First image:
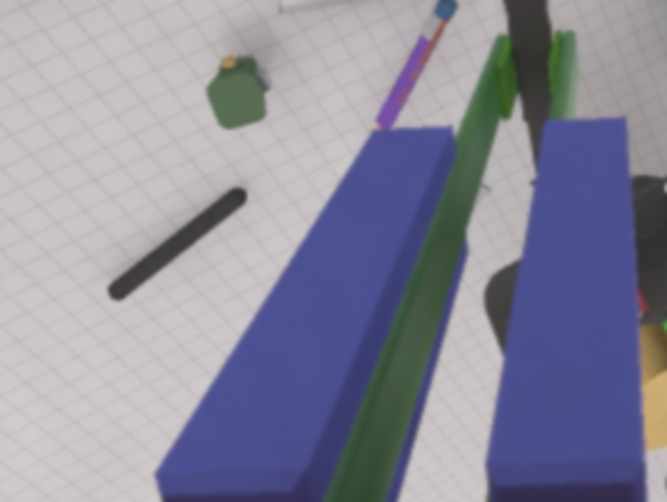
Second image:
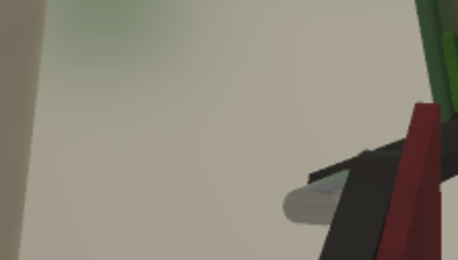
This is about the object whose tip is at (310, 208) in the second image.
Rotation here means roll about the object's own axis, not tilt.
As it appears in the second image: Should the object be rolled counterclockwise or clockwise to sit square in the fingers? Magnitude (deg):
counterclockwise, 19°
